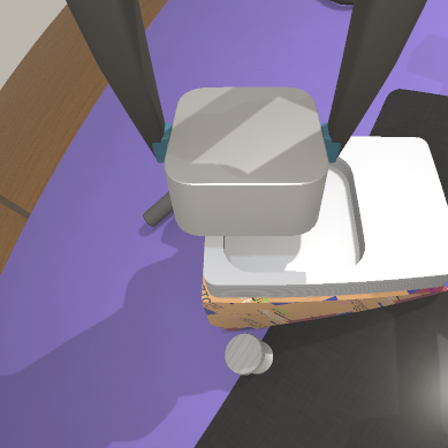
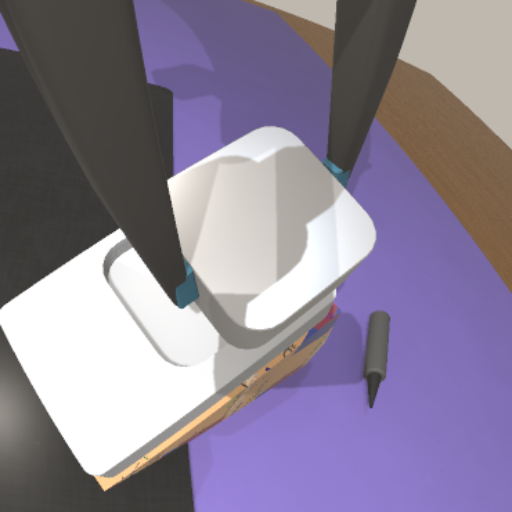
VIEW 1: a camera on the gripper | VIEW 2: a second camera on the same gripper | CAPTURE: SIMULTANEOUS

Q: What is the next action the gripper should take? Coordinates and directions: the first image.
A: Swing the held block's tail end 9 degrees to the near side, pivoting on its leading end. Move the held block 20.4 mm right and 7.2 mm to the near side. Then guide it straight in.
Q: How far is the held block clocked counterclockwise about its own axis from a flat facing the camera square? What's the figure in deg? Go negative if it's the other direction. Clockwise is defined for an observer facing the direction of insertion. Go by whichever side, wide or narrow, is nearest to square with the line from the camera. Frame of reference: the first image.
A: 0
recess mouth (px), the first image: (293, 207)
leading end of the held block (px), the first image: (246, 181)
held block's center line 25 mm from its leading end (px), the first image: (246, 136)
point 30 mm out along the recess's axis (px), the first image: (301, 165)
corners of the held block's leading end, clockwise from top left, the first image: (187, 138), (305, 138), (321, 235), (172, 236)
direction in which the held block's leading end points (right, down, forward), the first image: [0.01, 0.72, 0.70]
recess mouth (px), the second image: (196, 271)
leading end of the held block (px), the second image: (254, 252)
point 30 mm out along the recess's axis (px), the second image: (189, 227)
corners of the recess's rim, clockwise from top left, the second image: (92, 259), (212, 183), (307, 283), (178, 380)
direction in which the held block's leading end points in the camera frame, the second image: [-0.15, 0.38, 0.91]
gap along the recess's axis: 5.7 mm
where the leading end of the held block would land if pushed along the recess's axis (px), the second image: (253, 260)
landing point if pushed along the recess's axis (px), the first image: (246, 189)
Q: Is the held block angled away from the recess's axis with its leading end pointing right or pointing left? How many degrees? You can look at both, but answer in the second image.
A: left, 5 degrees
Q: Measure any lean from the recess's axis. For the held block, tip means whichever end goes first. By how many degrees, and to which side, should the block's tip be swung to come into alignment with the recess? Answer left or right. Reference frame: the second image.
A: 5 degrees, right
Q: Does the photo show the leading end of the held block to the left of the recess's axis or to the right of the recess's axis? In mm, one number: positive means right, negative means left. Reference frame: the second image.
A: 21.3
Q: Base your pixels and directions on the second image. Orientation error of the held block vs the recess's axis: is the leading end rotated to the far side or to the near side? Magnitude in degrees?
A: far side, 7 degrees
